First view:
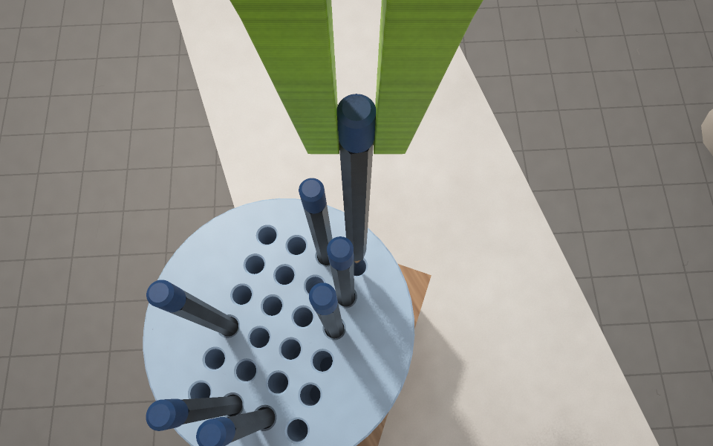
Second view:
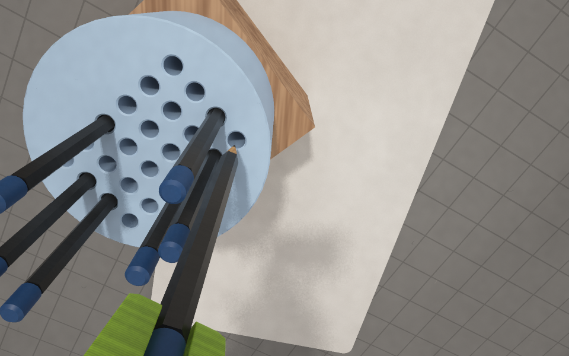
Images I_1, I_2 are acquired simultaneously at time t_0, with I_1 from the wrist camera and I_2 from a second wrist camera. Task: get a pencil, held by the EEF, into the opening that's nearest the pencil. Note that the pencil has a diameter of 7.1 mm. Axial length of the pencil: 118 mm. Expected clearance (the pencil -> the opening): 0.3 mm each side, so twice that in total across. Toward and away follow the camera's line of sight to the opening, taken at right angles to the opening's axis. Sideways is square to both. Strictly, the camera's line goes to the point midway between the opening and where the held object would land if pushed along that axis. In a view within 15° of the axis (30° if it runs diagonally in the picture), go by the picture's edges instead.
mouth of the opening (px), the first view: x=356, y=266
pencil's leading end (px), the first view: x=356, y=262
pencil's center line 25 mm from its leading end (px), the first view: x=356, y=246
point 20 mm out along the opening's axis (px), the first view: x=356, y=254
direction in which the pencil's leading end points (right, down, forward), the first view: [0.00, 0.31, 0.95]
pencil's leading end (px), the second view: x=234, y=145
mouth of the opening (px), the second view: x=236, y=140
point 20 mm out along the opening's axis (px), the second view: x=230, y=157
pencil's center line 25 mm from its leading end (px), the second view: x=226, y=168
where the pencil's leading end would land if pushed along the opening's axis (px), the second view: x=236, y=140
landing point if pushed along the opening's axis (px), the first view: x=356, y=266
